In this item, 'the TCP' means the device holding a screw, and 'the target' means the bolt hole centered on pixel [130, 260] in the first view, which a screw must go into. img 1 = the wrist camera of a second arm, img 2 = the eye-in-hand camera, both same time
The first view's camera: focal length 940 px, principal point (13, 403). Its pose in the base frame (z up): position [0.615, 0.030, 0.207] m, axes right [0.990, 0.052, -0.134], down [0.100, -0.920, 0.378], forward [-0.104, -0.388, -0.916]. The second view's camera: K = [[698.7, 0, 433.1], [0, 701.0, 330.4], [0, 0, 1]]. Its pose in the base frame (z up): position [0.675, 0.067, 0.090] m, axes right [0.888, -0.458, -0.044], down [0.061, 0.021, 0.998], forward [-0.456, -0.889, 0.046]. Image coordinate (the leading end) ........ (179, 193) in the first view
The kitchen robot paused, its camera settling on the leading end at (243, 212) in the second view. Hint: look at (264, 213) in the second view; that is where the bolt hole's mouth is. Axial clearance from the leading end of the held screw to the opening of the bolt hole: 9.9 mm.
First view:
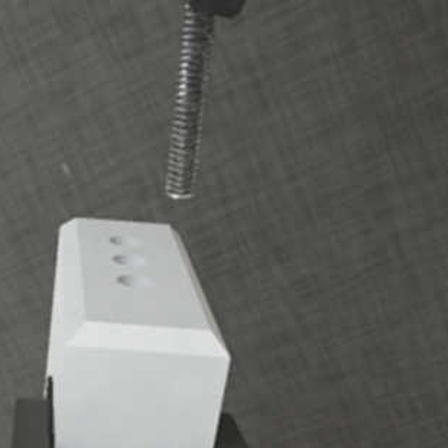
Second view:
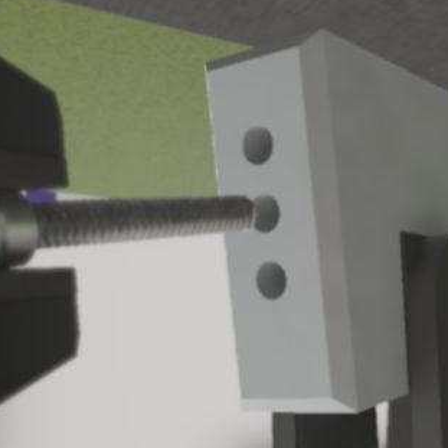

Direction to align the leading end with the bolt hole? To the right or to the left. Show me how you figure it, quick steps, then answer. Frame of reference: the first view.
Leading end at (179, 193), bolt hole at (130, 260)
Gap along the axis ≈ 9.9 mm
Pushed straight in, it lands at (168, 265)
Its miss has a component of 39.1 px to the right
Scale that way ≈ 7.42 px/mm
Offset = 39.1 / 7.42 = 5.3 mm
=> left
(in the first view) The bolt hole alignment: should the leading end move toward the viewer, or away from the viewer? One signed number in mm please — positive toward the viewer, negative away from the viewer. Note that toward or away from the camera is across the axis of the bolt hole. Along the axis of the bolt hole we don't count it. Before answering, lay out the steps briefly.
The first view: leading end at (179, 193), bolt hole at (130, 260)
The second view: leading end at (243, 212), bolt hole at (264, 213)
Let g be the gap along the axis, d the offset away from the first view's camera, and s the offset to the right in the first view
s ≈ 5.3 mm
In the first view it looks 9.2 mm out along the axis: 0.95 g + 0.31 d - 0.01 s = 9.2
In the second view it looks 0.1 mm across the axis (down is positive): -1.0 d - 0.04 s = 0.1
Solving: g = 9.8 mm, d = -0.3 mm
=> -0.3
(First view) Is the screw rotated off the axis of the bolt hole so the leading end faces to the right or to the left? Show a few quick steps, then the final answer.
Leading end at (179, 193)
20 mm back along its center line: (198, 31)
If it were straight, that would be at (204, 29)
The difference has a component of 6.3 px to the left
At about 8.43 px/mm, that's 6.3 / 8.43 = 0.7 mm
Its back end leans asin(0.7 / 20) = 2° that way, so its leading end points to the right
=> right
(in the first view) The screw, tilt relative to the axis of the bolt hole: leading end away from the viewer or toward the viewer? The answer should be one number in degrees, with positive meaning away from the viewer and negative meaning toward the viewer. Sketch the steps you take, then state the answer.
If it were straight, the screw would be seen about 76° from end-on
It's seen about 71° from end-on
Its back end leans 76 - 71 = 5° toward the viewer, so its leading end points away from the viewer
=> 5
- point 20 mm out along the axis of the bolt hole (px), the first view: (150, 109)
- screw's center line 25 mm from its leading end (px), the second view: (18, 226)
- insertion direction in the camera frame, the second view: [0.44, -0.10, 0.89]
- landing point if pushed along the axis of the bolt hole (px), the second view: (298, 217)
